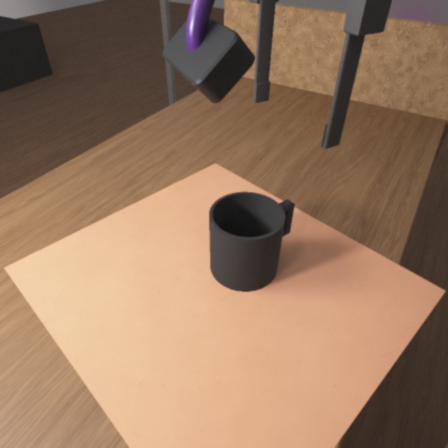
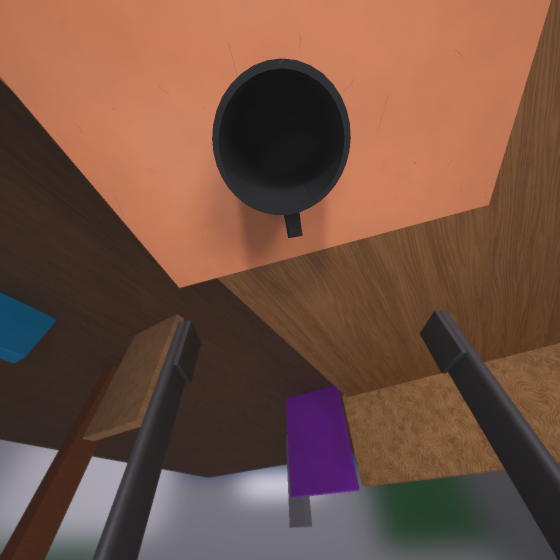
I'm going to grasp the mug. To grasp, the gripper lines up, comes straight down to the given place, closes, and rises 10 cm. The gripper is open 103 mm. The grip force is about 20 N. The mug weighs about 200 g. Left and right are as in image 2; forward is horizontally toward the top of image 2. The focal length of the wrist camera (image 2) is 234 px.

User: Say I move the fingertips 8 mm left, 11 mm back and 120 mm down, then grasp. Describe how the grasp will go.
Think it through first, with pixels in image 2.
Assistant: Open fingertips: (223, 222) and (342, 218)
Their height above the table: 46 mm
Way in: clear.
The fingers overlap it by 20 mm from their tips.
Width at the pads: 12 mm
Once gripped, the pads press on it head-on.
Weight: about 200 g
Center of mass: (280, 144), 56 mm horizontally from the middle of where it's gripped
The pads can hold that.
Answer: It's held firmly, and lifts cleanly.
